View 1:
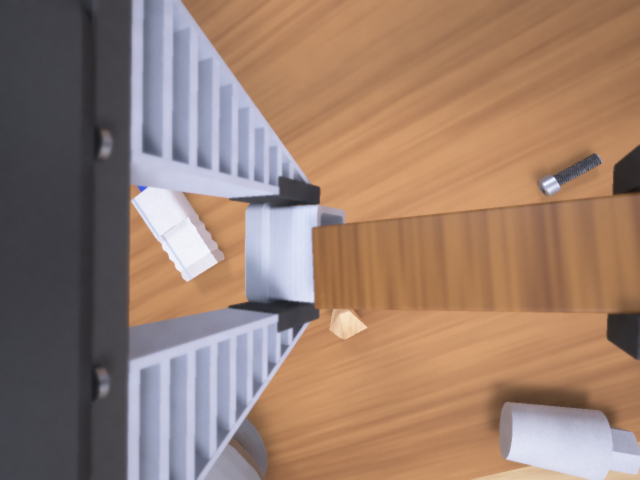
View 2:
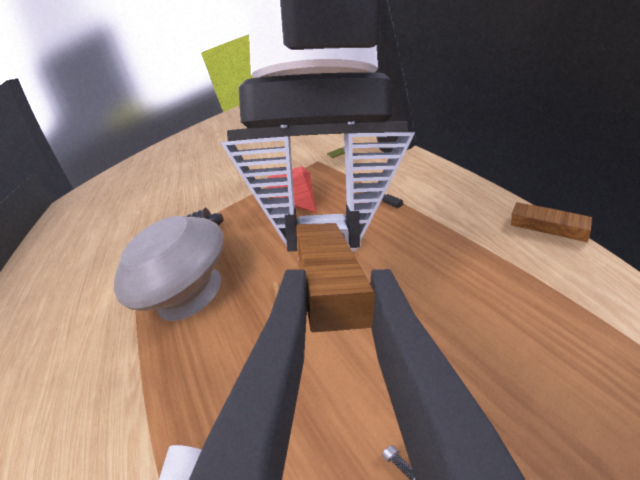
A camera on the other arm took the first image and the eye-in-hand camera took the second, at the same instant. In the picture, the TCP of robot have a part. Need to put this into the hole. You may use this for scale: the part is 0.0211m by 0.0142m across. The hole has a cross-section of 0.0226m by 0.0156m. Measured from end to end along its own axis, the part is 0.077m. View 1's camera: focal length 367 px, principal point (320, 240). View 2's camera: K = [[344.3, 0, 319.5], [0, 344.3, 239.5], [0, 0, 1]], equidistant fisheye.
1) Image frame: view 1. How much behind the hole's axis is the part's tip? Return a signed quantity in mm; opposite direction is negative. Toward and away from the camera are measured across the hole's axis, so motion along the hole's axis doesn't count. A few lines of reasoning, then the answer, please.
View 1: tip at (325, 267), hole at (332, 253)
View 2: tip at (316, 236), hole at (324, 247)
Let g be the gap along the axis, d the offset away from view 1's camera, and s the offset downward in view 1
s ≈ 4.0 mm
In view 1 it looks -1.8 mm out along the axis: 0.91 g + 0.42 d - 0.01 s = -1.8
In view 2 it looks -6.2 mm out along the axis: 0.39 g + 0.91 d - 0.12 s = -6.2
Solving: g = 1.2 mm, d = -6.8 mm
=> -6.8
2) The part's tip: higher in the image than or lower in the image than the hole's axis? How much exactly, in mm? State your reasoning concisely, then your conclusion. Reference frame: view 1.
Tip at (325, 267), hole at (332, 253)
Gap along the axis ≈ 1.2 mm
Pushed straight in, it lands at (321, 267)
Its miss has a component of 14.1 px toward the bottom of the picture
Scale that way ≈ 3.55 px/mm
Offset = 14.1 / 3.55 = 4.0 mm
=> 4.0 mm lower
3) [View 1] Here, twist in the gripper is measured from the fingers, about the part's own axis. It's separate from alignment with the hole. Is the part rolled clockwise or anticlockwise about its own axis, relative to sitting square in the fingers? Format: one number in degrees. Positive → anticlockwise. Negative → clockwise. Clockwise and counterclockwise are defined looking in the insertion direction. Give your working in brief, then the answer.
Across its tip, its midline runs from (323, 228) to (327, 306)
Square in the fingers, that would run from (323, 228) to (326, 306)
So it's rolled about 0°
=> 0
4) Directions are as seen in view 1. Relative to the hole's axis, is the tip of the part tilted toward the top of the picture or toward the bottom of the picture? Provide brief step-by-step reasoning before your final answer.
Tip at (325, 267)
50 mm back along its center line: (538, 257)
If it were straight, that would be at (538, 275)
The difference has a component of 18.2 px toward the top of the picture
At about 4.78 px/mm, that's 18.2 / 4.78 = 3.8 mm
Its tail end leans asin(3.8 / 50) = 4° that way, so its tip points toward the bottom of the picture
=> Down
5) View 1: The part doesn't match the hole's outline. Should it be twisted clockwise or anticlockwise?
anticlockwise
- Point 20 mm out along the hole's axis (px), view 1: (400, 254)
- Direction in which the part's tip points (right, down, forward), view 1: [-0.88, 0.07, 0.47]
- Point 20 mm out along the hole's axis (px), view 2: (326, 263)
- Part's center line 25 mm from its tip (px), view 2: (322, 253)
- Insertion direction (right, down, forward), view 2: [-0.04, -0.36, 0.93]
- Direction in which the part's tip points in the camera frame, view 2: [-0.12, -0.33, 0.94]
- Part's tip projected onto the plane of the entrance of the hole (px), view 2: (316, 235)
